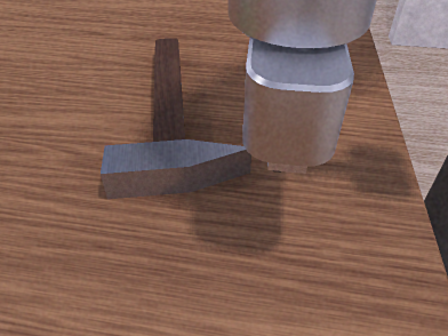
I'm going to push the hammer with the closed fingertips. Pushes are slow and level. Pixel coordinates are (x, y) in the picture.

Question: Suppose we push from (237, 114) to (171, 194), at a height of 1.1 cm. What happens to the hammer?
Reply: It slides, and turns clockwise by about 50° (seen from above).
